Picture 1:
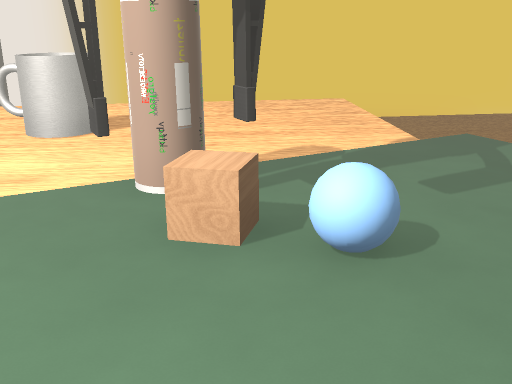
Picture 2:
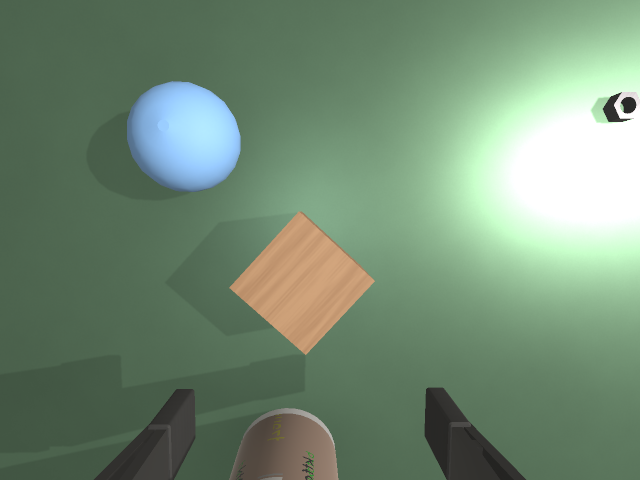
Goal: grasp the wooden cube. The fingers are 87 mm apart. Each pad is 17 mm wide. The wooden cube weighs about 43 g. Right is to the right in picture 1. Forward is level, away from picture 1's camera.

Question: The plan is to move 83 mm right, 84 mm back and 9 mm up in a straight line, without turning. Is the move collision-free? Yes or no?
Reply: Yes
